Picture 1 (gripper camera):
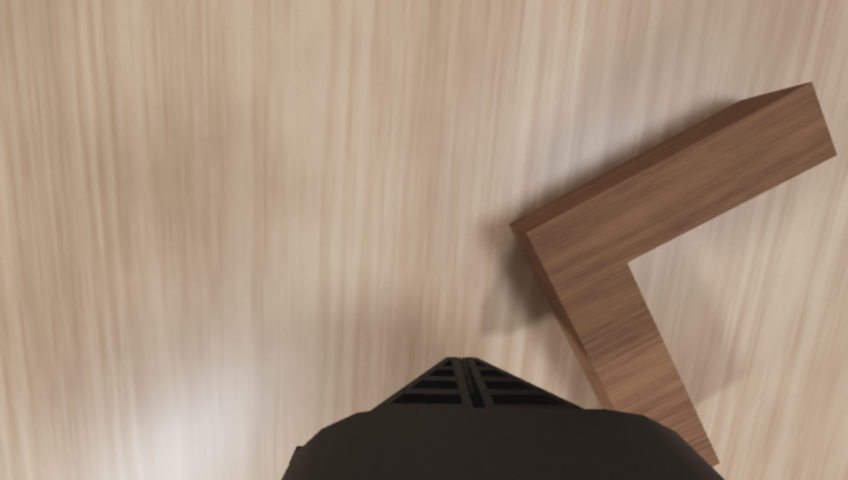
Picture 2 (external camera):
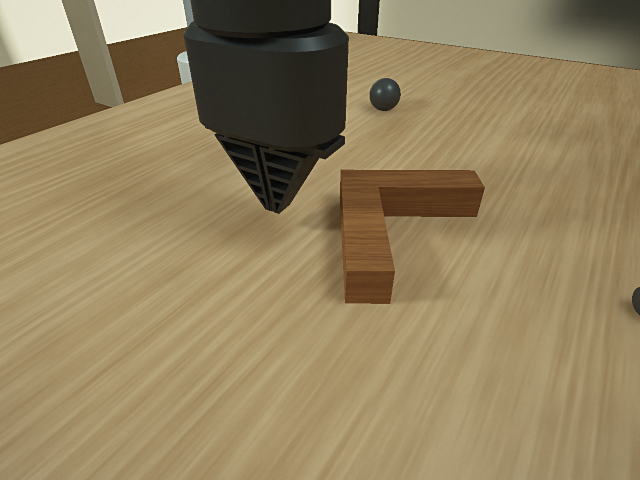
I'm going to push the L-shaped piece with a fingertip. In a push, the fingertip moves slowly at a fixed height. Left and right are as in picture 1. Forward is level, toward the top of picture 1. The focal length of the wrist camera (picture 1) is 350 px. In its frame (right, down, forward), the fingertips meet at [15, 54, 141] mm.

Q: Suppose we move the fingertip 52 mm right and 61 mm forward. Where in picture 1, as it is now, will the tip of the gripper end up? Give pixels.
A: [602, 222]

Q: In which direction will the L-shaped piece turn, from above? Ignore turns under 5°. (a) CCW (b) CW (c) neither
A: b
